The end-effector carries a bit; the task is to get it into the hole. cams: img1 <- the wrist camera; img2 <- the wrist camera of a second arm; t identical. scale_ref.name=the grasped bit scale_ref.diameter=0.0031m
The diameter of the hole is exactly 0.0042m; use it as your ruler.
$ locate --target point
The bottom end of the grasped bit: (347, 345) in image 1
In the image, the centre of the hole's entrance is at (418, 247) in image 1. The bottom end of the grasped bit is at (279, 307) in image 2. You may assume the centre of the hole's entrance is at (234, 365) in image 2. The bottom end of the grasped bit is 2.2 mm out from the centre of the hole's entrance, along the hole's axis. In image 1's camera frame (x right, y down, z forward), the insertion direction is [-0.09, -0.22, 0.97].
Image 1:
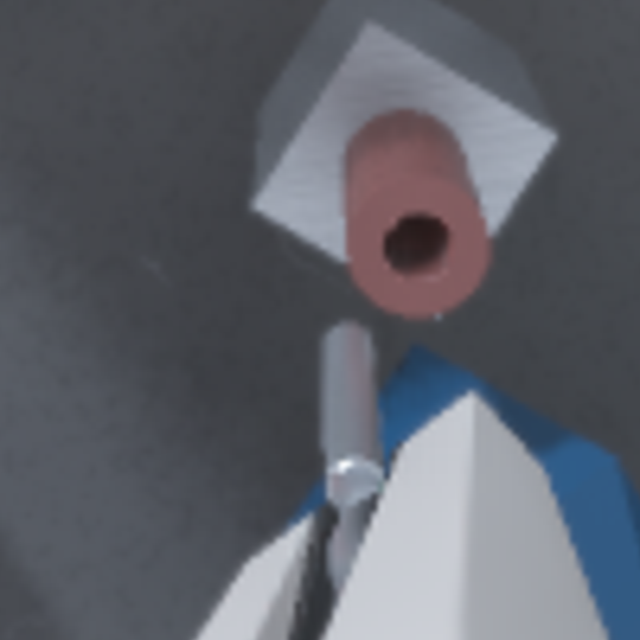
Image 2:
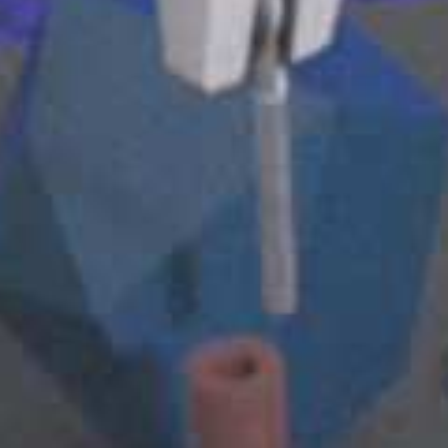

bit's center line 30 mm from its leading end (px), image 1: (359, 538)
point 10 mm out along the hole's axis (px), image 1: (427, 294)
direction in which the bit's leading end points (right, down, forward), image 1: [-0.09, -0.22, 0.97]
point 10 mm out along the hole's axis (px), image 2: (229, 273)
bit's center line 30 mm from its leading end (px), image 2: (266, 27)
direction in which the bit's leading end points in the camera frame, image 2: [0.03, 0.92, 0.39]
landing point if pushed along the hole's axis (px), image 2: (280, 326)
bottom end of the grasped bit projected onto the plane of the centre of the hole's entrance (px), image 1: (346, 334)
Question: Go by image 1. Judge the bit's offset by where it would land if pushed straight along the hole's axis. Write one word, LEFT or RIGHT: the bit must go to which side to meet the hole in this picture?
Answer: RIGHT
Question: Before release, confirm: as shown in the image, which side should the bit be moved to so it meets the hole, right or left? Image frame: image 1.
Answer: Right
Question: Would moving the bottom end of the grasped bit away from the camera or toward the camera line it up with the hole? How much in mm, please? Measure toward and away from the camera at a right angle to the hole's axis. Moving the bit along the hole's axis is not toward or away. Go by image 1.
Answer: toward, 5 mm
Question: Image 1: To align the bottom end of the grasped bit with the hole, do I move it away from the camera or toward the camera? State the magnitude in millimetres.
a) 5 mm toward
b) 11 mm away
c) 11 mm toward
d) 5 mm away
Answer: a
